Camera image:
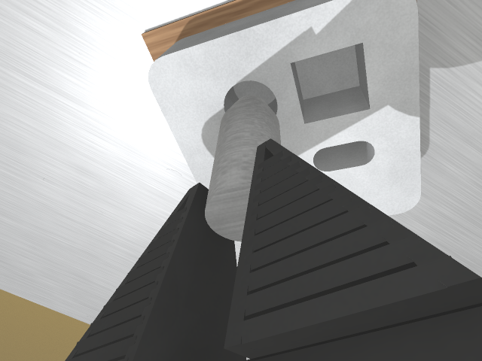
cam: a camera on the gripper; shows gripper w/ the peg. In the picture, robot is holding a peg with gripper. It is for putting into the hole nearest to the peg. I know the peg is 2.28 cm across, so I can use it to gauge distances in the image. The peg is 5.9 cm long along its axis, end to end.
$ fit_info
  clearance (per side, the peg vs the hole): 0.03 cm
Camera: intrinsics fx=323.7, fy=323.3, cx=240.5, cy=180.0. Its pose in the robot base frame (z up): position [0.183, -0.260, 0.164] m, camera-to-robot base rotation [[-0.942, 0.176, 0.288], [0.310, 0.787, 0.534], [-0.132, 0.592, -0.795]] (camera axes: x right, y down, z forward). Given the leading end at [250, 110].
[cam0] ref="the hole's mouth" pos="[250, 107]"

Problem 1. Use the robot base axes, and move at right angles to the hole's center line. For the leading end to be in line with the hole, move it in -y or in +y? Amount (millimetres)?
0.6 mm +y
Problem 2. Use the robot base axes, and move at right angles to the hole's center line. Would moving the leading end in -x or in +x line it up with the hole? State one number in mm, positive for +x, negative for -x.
1.0
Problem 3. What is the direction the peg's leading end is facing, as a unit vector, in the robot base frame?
[0.05, -0.11, -0.99]
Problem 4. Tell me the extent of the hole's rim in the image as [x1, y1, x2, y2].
[223, 80, 277, 131]
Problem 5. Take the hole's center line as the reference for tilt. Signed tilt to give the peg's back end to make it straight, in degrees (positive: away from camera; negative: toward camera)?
-3.8°
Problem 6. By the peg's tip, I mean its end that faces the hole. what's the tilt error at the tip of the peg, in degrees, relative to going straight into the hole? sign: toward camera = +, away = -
+3.8°
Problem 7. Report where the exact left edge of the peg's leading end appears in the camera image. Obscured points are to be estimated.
[234, 106]
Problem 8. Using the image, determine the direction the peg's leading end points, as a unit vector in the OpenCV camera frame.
[0.05, -0.66, 0.75]
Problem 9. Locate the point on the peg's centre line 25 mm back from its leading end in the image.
[249, 145]
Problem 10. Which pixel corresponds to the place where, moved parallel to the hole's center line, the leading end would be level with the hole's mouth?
[252, 105]
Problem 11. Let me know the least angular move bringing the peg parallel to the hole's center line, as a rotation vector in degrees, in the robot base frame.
[6, 3, 0]
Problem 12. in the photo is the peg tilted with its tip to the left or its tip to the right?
left
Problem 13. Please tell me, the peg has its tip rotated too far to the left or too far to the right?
Too far to the left.
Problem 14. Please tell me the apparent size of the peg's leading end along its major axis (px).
34
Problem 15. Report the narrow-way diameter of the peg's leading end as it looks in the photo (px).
30
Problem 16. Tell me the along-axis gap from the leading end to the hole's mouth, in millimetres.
5.2
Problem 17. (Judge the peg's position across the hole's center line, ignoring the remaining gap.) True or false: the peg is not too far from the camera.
True
